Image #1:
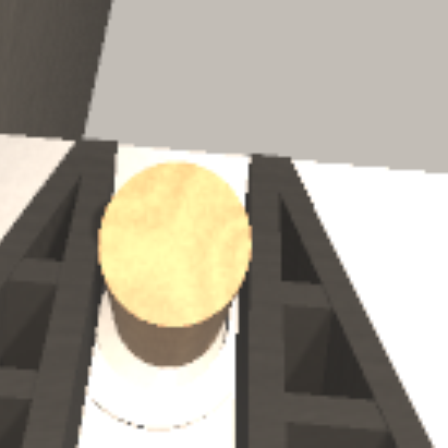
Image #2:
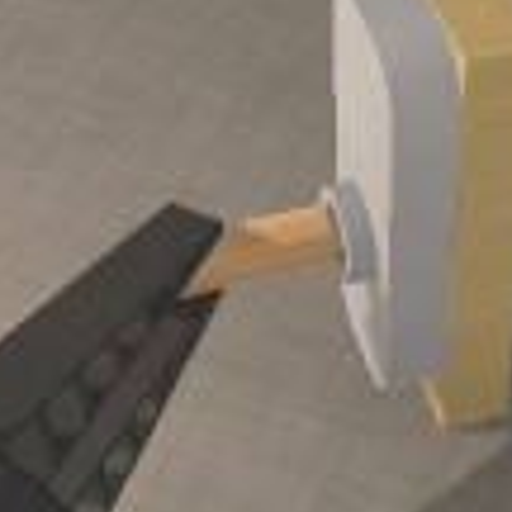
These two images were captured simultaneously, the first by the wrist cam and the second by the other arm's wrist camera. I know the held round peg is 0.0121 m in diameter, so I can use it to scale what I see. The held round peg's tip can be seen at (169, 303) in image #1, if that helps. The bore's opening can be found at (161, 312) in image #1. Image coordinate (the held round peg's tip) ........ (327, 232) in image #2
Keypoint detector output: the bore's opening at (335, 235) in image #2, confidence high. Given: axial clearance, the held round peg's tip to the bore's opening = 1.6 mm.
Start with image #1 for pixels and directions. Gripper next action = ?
It's lined up and straight, so guide it straight in.
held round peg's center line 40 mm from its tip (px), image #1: (175, 244)
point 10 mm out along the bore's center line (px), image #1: (162, 301)
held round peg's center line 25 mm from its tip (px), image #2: (211, 260)
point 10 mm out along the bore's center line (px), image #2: (289, 246)
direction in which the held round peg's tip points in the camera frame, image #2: [0.94, -0.24, 0.24]
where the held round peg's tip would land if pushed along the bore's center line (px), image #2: (334, 231)
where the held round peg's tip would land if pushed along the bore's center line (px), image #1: (169, 305)
